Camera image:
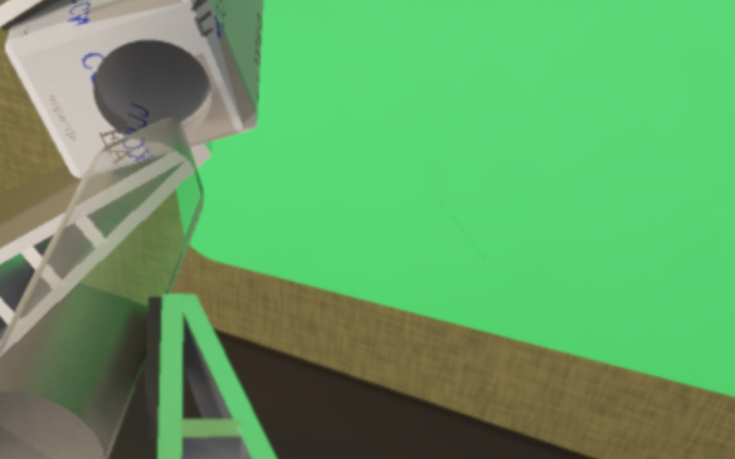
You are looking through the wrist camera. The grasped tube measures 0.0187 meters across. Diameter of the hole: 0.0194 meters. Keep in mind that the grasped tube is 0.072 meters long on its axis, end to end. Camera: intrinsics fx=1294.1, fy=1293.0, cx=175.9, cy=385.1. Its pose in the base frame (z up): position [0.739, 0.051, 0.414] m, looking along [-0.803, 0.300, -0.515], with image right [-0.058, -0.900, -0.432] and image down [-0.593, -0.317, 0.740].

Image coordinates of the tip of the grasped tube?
[171, 130]

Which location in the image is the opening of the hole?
[152, 92]

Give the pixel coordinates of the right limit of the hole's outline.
[211, 101]

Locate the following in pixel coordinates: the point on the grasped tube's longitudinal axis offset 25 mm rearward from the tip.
[131, 221]

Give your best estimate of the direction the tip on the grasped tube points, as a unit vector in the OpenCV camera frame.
[0.24, -0.68, 0.69]

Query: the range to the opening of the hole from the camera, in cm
21.5 cm

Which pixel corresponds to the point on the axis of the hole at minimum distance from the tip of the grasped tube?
[150, 103]

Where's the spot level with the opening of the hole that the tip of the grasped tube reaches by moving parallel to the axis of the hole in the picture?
[172, 119]

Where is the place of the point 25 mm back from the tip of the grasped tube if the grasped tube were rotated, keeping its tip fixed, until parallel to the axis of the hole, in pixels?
[158, 225]

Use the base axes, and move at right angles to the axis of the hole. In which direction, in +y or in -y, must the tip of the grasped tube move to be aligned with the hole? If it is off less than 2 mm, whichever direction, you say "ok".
+y

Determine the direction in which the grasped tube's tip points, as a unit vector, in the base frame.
[-0.16, 0.21, -0.96]

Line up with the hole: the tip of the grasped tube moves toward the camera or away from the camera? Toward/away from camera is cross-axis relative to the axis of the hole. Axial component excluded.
Toward

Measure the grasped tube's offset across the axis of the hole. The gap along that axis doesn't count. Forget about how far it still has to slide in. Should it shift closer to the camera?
Yes

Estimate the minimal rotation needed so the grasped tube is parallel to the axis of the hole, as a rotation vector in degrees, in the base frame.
[9, -1, -2]

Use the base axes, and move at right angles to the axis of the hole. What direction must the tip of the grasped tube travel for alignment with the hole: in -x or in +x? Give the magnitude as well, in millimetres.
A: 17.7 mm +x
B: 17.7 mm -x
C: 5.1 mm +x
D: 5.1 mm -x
C

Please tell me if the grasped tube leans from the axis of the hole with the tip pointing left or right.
Right

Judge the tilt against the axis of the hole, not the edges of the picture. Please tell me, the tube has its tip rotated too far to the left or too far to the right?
Too far to the right.

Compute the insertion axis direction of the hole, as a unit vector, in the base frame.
[-0.15, 0.37, -0.92]
